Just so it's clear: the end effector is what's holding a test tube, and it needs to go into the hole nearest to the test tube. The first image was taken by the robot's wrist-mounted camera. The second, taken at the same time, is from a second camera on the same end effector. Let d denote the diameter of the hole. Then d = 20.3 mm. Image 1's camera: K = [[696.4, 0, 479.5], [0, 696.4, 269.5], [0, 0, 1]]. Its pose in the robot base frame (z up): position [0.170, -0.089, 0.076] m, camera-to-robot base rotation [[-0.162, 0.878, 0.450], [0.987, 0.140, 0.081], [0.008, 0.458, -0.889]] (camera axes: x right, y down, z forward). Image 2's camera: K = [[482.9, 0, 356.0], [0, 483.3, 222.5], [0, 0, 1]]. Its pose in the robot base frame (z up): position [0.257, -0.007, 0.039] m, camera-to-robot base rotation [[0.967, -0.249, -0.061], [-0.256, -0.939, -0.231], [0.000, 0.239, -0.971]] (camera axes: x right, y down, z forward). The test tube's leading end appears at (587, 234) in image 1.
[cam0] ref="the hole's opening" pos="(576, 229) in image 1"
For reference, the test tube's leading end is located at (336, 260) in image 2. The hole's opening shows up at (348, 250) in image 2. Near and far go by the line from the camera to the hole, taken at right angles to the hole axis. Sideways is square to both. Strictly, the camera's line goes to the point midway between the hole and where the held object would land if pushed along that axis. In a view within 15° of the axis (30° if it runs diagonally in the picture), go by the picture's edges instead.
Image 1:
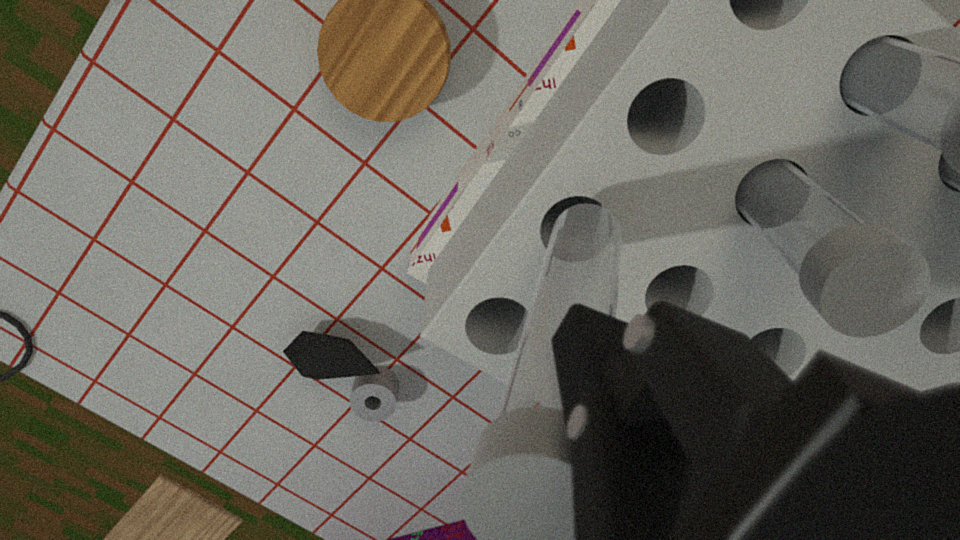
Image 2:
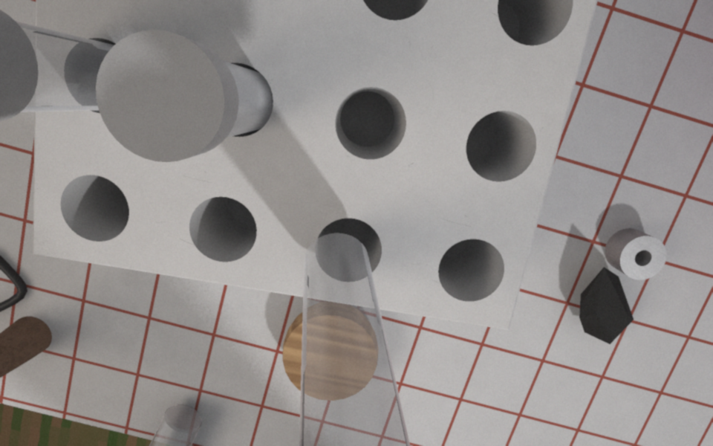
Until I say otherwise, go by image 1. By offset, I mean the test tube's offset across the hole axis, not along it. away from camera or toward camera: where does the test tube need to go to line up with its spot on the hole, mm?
away from camera, 2.3 mm
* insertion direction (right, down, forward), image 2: [0.00, -0.24, 0.97]

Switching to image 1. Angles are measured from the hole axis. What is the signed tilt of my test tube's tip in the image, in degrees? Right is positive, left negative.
12°

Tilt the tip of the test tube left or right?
Left
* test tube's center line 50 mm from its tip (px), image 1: (569, 333)

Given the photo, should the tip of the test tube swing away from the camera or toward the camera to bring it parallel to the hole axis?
toward
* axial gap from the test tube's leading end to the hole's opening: 9.8 mm
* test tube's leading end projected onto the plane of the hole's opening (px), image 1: (582, 220)
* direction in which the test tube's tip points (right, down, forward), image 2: [-0.09, -0.42, 0.90]
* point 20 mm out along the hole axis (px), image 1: (586, 261)
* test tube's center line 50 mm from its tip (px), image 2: (348, 389)
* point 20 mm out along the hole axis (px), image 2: (347, 272)
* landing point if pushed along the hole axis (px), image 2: (337, 250)

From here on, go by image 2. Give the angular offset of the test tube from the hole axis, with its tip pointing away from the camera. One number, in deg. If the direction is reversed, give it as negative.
-11

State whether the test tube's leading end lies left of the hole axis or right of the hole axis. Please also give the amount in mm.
left, 3.3 mm
